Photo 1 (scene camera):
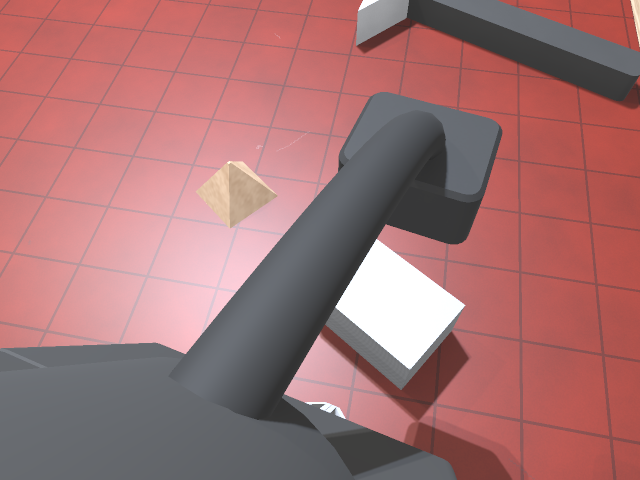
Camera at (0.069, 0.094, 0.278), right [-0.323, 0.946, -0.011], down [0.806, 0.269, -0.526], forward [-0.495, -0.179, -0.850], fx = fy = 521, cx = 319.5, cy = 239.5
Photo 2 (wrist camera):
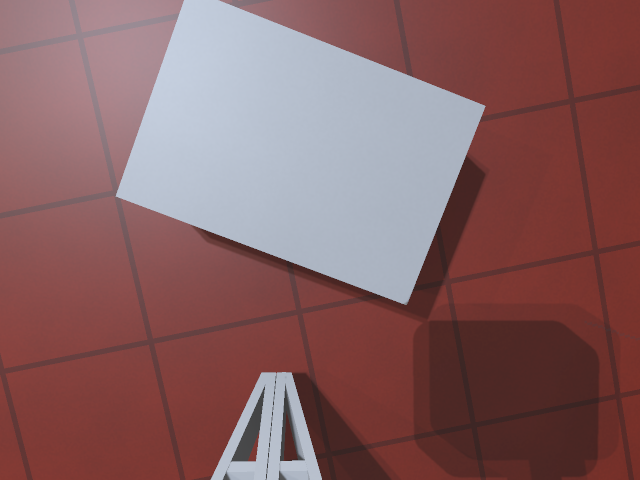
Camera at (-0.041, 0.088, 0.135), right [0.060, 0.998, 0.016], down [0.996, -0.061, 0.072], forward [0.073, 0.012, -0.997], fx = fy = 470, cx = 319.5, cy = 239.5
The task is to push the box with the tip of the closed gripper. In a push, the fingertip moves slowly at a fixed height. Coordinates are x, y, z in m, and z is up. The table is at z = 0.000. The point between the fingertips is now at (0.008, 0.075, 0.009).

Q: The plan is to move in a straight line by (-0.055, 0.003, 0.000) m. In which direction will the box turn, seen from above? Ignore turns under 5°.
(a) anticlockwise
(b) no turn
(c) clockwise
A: c
